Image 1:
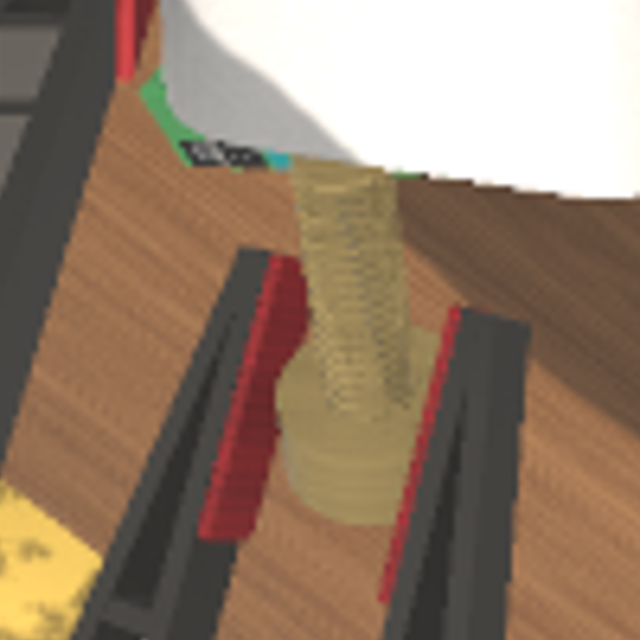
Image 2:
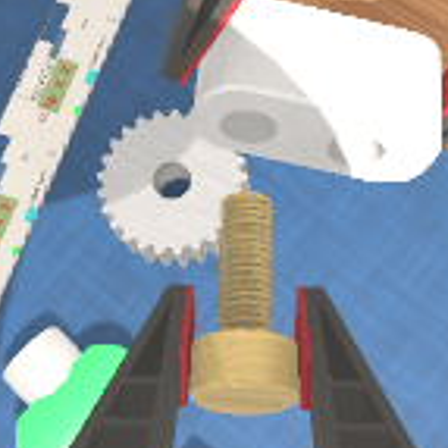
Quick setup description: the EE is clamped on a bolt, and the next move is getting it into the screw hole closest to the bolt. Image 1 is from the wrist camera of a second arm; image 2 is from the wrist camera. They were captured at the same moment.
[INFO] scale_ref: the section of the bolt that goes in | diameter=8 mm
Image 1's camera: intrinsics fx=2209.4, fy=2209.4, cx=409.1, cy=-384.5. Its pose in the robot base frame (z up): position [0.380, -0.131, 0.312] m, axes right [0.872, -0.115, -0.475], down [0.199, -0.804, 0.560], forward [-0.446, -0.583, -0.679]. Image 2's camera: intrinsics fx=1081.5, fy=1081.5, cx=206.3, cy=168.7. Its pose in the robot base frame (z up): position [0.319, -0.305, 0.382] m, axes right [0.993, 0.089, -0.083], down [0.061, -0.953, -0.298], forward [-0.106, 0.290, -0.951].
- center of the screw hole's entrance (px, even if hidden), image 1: [297, 73]
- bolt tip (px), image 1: [339, 154]
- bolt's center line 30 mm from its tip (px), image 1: [377, 450]
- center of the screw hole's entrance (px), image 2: [248, 127]
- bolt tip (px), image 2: [246, 202]
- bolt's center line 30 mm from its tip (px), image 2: [244, 395]
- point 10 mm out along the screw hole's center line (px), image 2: [242, 183]
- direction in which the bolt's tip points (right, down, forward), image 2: [0.03, -0.88, 0.47]
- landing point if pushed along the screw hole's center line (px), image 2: [252, 145]
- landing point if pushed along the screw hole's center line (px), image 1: [338, 40]

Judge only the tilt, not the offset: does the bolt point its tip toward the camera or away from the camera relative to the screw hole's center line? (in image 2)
toward

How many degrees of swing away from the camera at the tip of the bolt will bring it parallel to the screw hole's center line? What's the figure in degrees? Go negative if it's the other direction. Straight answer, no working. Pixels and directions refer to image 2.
3

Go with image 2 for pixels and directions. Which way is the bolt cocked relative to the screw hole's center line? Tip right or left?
left

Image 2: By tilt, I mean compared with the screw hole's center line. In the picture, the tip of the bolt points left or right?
left

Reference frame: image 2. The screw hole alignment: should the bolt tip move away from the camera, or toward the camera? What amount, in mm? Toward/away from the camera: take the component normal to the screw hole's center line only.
toward, 4.9 mm

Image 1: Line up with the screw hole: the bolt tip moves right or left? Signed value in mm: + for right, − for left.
-3.0

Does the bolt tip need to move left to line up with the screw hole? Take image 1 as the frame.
yes

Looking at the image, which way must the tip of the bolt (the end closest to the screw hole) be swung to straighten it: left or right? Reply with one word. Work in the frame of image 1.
right

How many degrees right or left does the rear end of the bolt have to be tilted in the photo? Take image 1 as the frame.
5° left.
